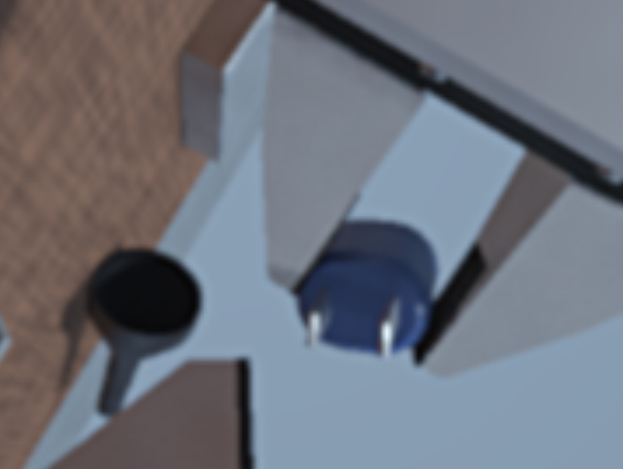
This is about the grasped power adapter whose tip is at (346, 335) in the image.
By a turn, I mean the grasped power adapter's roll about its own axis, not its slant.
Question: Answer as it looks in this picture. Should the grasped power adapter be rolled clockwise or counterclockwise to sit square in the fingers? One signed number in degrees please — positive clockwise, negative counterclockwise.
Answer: 28.7

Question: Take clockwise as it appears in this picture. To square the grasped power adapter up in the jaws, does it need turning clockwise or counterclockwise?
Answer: clockwise

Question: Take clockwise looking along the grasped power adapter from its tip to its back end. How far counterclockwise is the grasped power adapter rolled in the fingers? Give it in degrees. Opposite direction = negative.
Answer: 28.7

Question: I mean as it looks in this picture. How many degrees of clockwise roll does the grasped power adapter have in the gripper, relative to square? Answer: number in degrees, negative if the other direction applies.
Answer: -28.7
